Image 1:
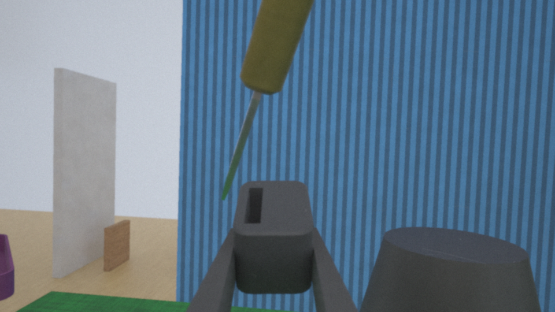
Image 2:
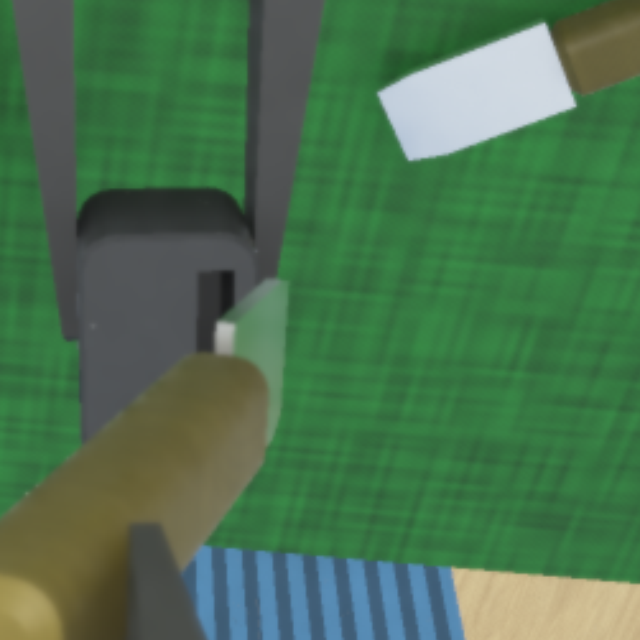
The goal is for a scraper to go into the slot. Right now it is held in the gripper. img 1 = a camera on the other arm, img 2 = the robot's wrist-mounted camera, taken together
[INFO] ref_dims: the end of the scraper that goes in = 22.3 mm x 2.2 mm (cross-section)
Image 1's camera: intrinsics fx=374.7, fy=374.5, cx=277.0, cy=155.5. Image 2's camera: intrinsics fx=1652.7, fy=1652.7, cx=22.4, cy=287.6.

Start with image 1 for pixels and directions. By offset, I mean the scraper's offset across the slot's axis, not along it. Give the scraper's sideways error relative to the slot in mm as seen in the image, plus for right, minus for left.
-8.7 mm

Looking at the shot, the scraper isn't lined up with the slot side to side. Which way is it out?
Left

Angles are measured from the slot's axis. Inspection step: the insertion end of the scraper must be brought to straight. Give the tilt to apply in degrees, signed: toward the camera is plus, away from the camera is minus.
11°

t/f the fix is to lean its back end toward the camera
false

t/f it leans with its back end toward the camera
true

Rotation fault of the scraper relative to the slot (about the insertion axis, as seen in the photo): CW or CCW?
CW

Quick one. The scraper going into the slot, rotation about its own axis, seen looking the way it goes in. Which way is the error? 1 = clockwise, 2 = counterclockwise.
1

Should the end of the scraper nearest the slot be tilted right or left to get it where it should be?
right

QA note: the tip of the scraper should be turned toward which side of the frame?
Right

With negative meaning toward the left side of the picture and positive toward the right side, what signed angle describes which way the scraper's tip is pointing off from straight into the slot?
-18°

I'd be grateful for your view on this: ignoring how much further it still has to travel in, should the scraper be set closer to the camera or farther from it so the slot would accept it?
farther
